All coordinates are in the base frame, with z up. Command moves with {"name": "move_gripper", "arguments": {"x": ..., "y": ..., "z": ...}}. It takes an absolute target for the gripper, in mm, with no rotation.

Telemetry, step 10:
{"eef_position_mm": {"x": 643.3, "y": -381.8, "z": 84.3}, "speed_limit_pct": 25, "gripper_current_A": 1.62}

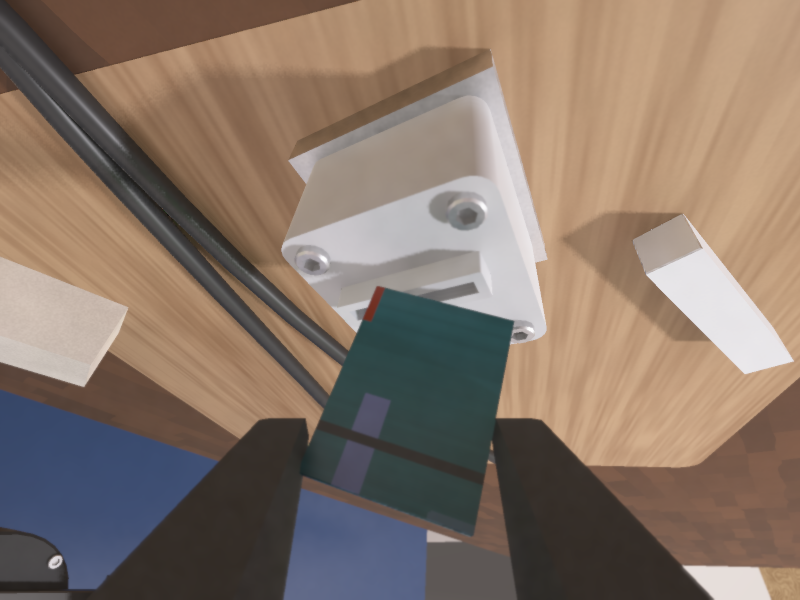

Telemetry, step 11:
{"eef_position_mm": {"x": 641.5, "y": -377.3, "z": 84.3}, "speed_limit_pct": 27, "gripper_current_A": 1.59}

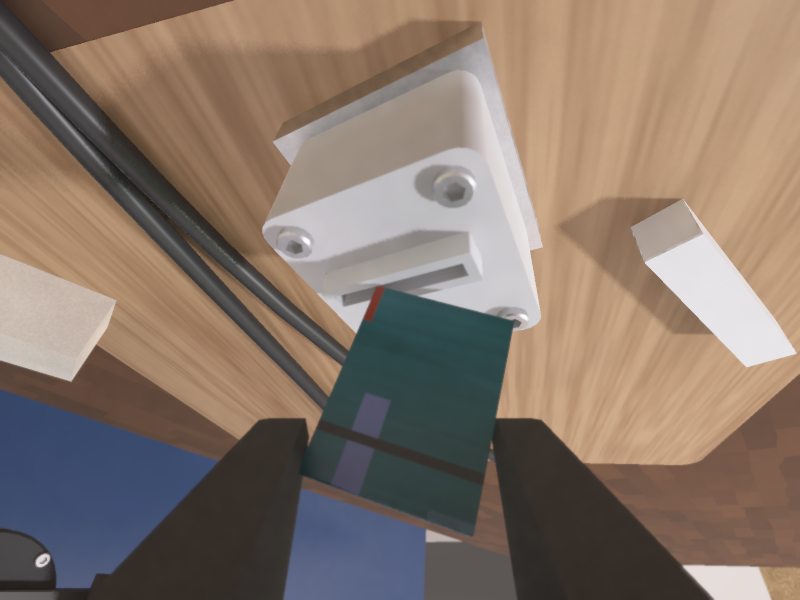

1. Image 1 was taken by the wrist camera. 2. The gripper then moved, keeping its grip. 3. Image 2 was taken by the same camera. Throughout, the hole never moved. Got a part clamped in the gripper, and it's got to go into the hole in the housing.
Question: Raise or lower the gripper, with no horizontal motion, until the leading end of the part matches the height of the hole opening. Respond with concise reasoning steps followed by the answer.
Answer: Now at {"x": 641.5, "y": -377.3, "z": 84.3}
Move by {"x": 0.0, "y": 0.0, "z": -2.9}
x: 641.5 + 0.0 = 641.5
y: -377.3 + 0.0 = -377.3
z: 84.3 - 2.9 = 81.4
Answer: {"name": "move_gripper", "arguments": {"x": 641.5, "y": -377.3, "z": 81.4}}
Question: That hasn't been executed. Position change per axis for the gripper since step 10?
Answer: {"x": -1.8, "y": 4.5, "z": 0.0}
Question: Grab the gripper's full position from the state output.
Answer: {"x": 641.5, "y": -377.3, "z": 84.3}
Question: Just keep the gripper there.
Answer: {"name": "move_gripper", "arguments": {"x": 641.5, "y": -377.3, "z": 84.3}}
